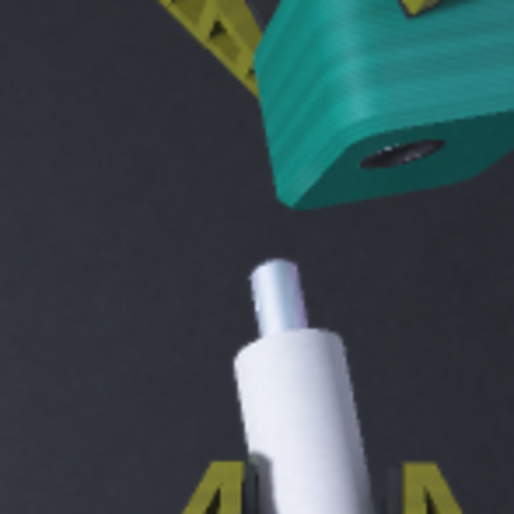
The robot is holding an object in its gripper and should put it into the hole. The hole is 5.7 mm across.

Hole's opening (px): x=401, y=154
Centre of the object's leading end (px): x=272, y=267
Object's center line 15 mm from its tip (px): x=294, y=387
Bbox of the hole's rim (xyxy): [371, 143, 432, 164]
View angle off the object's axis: 62 degrees
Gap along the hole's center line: 4.3 mm
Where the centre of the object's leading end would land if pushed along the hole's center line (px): x=266, y=230
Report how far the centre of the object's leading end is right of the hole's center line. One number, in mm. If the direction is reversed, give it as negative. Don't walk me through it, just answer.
-15.0
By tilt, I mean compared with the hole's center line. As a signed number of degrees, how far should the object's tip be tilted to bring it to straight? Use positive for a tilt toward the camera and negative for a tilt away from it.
+19°
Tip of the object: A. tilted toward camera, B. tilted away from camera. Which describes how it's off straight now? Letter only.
B
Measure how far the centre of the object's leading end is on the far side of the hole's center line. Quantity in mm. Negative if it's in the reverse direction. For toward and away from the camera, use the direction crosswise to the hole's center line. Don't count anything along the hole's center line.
+21.5
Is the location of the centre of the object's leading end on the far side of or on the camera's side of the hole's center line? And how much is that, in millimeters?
21.5 mm to the far side
